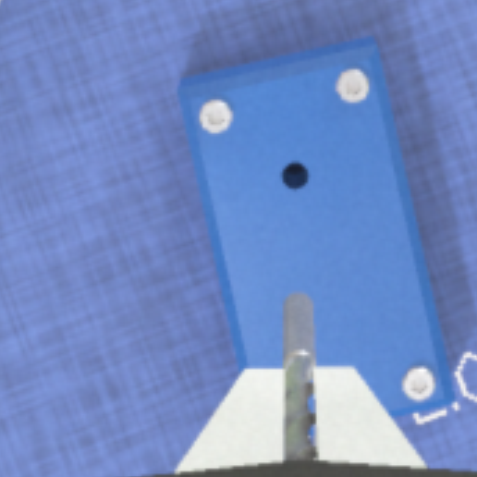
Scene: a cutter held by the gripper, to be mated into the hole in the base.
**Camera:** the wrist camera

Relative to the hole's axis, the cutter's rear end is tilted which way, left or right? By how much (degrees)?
0.5° left
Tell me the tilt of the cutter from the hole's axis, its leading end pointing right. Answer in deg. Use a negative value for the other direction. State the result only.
+0.5
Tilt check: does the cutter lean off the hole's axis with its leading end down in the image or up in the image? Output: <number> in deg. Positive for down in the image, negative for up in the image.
0.0
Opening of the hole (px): [295, 175]
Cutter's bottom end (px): [298, 306]
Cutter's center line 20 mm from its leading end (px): [299, 358]
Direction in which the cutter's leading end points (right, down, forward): [0.00, 0.01, 1.00]
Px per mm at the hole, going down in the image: 6.1
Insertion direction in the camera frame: [-0.01, 0.01, 1.00]
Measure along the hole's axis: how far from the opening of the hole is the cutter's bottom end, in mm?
Unclear from nearly end-on: probably 69 to 98 mm. A side view would help.
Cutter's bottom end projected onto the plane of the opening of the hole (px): [291, 176]
